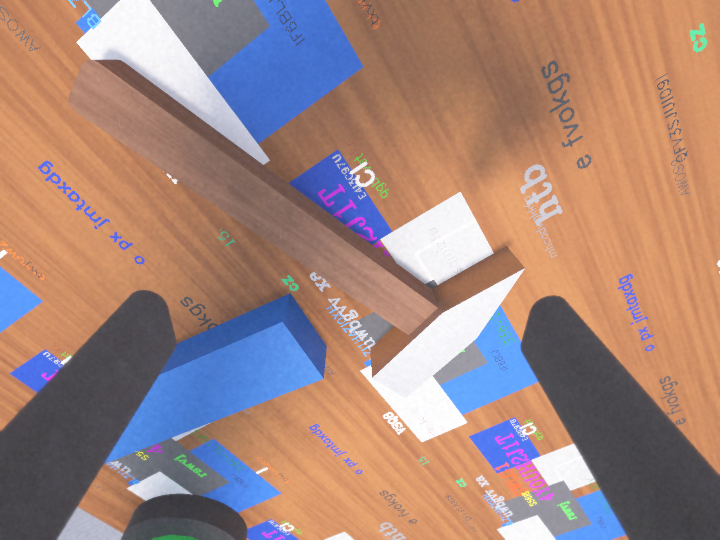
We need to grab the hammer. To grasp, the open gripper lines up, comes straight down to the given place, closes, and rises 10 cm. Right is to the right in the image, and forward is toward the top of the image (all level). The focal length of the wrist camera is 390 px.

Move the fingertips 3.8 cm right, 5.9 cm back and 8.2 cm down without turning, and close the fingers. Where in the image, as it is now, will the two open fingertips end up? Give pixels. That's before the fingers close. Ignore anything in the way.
[339, 319] and [513, 321]

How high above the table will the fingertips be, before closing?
1.4 cm

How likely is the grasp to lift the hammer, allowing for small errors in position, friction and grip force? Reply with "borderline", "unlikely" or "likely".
likely

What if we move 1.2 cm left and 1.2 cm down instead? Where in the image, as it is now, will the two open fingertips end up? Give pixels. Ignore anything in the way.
[151, 294] and [465, 298]

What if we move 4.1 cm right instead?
[334, 319] and [677, 323]

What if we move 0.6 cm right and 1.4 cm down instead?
[213, 292] and [523, 296]

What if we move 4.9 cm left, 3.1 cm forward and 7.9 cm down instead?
[112, 140] and [340, 145]

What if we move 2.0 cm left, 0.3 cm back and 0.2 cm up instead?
[95, 333] and [446, 336]

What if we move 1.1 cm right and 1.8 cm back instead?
[228, 373] and [547, 376]

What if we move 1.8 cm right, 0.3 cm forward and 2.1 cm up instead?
[220, 368] and [649, 371]

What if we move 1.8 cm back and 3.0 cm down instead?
[221, 310] and [480, 314]
